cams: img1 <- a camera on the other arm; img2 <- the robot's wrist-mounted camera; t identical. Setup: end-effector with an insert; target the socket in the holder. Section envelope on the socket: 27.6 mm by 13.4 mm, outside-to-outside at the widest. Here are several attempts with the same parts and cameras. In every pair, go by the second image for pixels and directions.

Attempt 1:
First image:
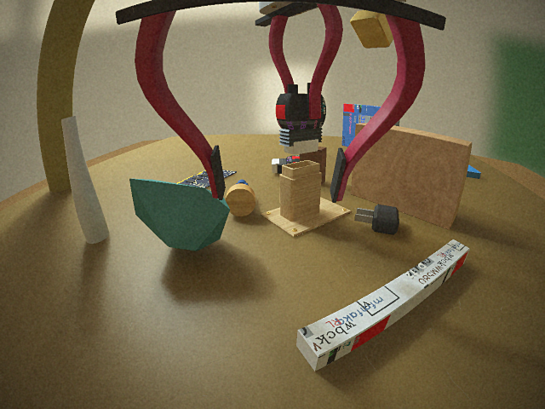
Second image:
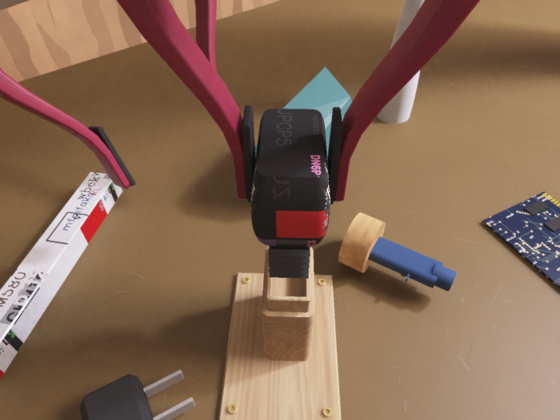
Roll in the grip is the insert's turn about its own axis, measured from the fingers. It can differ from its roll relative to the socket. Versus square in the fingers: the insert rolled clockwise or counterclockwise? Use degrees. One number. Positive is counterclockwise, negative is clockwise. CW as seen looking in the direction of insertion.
0
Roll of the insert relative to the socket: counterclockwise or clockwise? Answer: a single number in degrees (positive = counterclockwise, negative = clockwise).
0
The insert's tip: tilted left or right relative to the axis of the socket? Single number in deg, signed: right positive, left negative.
0
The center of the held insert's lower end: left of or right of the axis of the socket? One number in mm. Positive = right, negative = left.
0.0
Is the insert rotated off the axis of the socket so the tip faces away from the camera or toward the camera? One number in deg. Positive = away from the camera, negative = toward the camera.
0
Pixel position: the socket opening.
(289, 265)
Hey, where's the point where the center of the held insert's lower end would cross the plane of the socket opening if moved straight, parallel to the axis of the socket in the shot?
(289, 265)
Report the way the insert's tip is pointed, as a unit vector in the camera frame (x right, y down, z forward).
[0.00, 0.69, 0.72]

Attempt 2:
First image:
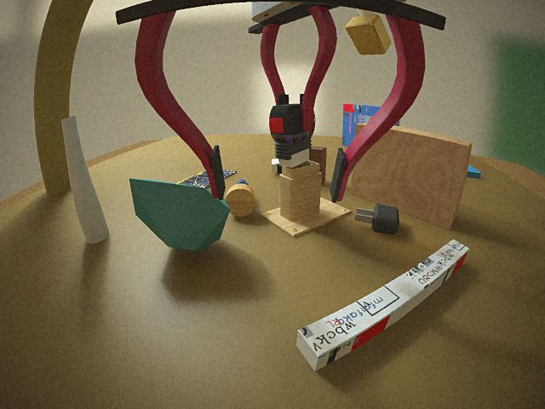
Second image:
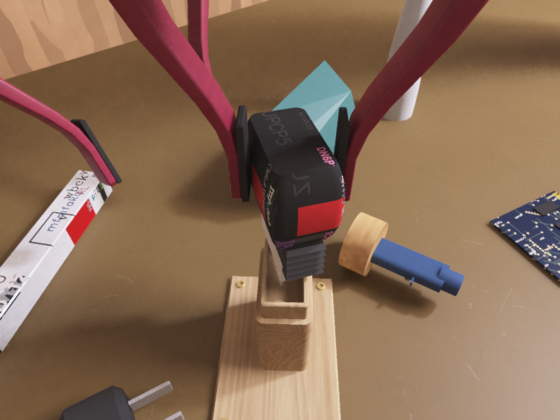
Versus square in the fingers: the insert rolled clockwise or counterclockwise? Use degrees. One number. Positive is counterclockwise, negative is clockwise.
+18
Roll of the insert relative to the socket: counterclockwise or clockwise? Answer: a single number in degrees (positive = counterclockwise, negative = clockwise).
+18
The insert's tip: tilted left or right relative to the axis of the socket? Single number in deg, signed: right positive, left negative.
0
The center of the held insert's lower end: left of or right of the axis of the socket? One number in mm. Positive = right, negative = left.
+1.0
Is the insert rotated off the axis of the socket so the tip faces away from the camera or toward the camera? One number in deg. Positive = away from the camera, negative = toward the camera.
-2
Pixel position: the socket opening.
(285, 268)
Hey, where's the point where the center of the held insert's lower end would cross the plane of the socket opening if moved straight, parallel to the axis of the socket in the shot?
(288, 254)
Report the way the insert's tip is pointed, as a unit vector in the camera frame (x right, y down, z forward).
[0.00, 0.73, 0.69]

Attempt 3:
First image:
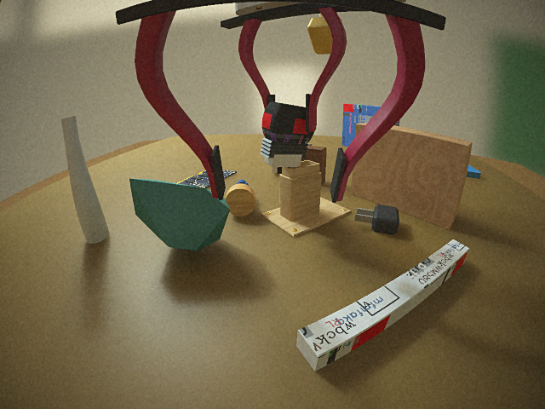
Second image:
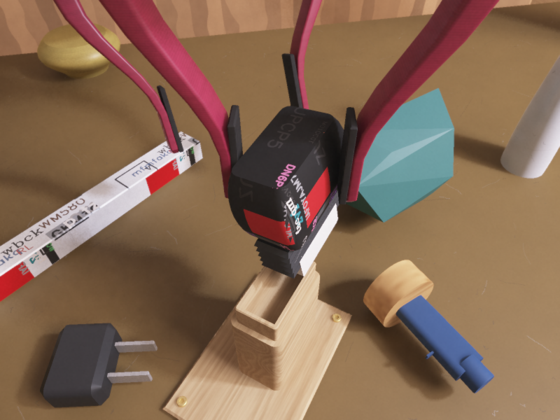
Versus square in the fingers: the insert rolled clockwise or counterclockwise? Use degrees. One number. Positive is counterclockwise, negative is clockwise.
-29
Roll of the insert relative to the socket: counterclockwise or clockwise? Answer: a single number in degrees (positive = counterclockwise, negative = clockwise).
-2
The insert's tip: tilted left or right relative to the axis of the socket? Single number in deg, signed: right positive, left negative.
+10
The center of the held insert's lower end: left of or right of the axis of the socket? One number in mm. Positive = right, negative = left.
+9.9
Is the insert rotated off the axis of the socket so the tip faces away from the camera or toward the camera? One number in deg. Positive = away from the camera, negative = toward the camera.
+4
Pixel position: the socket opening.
(277, 284)
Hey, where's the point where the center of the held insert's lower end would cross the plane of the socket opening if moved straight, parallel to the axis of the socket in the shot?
(305, 247)
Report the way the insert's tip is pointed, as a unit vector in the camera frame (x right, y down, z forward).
[0.17, 0.64, 0.75]

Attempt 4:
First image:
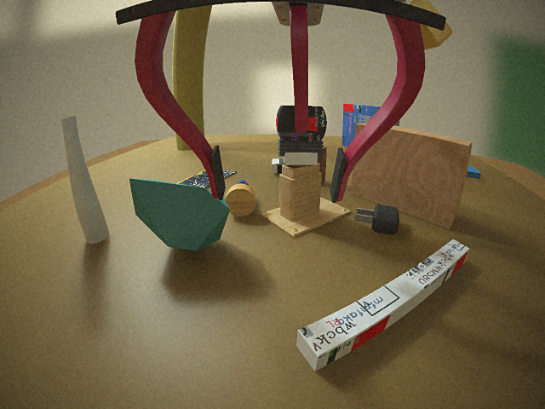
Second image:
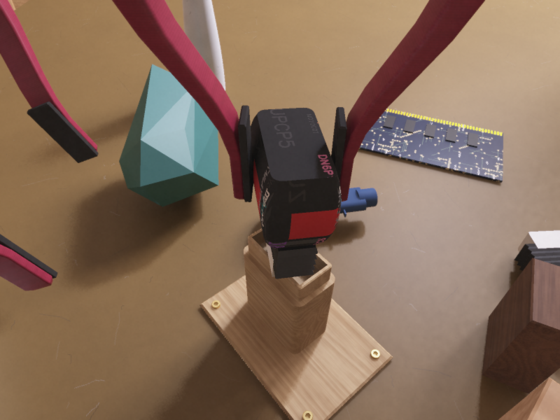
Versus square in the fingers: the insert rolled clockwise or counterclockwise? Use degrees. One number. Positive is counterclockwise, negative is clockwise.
+12
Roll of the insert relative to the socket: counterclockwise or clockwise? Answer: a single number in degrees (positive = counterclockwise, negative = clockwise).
-30
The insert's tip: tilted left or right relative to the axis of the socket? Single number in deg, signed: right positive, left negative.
-3
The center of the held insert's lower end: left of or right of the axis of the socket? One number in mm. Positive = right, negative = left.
-2.0
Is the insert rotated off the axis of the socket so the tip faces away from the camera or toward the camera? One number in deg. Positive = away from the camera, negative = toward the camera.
+1
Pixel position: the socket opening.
(288, 250)
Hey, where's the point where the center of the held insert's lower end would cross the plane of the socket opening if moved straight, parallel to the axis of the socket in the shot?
(283, 247)
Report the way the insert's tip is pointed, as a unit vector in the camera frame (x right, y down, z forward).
[-0.06, 0.67, 0.74]

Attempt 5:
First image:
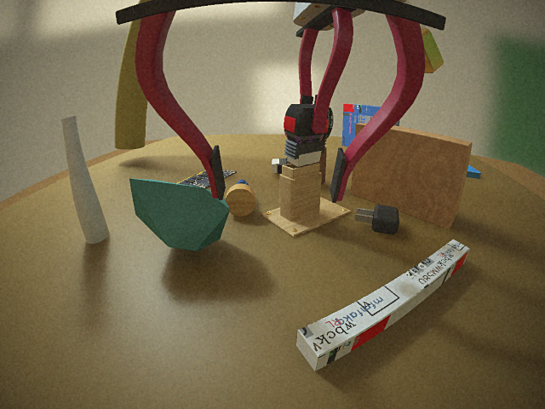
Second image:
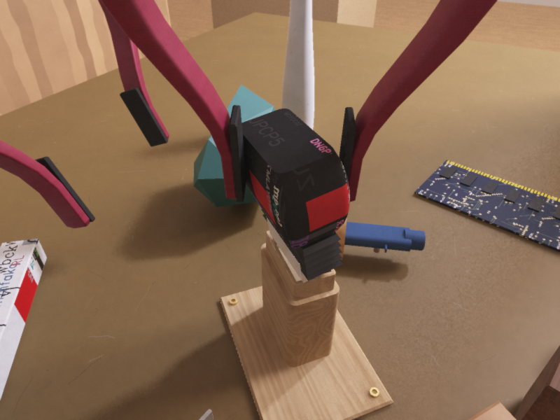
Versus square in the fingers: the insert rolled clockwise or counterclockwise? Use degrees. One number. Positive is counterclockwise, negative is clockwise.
+27
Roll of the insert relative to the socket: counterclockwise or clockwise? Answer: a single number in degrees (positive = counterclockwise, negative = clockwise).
+4
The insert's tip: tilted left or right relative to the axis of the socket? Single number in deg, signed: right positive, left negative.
+8
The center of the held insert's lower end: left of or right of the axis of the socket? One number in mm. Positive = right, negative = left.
+1.1
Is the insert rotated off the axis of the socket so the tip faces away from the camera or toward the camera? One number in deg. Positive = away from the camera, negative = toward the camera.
+5
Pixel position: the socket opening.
(298, 250)
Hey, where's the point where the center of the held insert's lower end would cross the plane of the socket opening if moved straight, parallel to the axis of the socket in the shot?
(301, 255)
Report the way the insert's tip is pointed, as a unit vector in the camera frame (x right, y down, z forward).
[0.15, 0.74, 0.66]

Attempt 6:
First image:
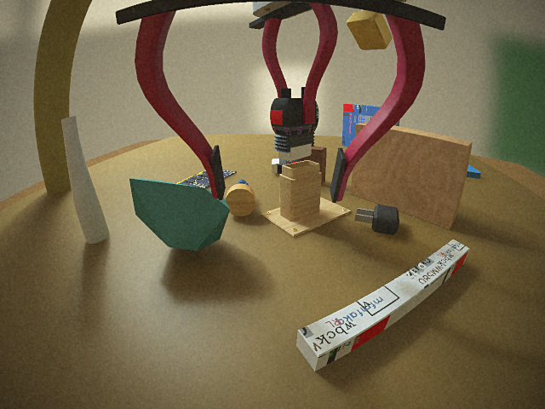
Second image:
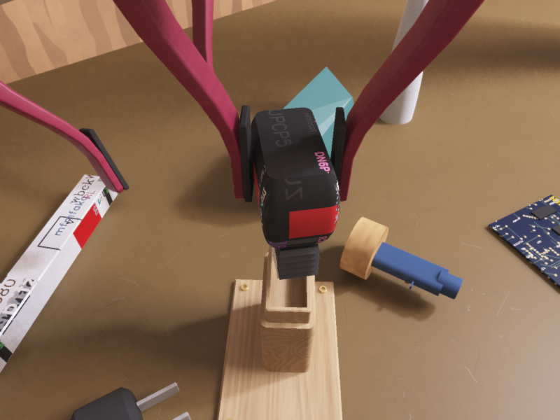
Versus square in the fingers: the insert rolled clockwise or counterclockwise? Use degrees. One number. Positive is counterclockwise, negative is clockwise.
+11
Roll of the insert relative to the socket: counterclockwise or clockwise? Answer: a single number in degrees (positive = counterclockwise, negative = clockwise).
+11
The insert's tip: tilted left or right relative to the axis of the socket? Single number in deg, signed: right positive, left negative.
0
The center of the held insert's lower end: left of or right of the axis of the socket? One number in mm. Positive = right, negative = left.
-0.1
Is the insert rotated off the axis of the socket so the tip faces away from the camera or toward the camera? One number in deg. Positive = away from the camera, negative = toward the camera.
0
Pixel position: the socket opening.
(288, 274)
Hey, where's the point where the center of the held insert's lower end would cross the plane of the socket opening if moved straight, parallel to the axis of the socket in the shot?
(288, 259)
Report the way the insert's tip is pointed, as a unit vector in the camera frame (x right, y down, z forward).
[0.00, 0.69, 0.72]
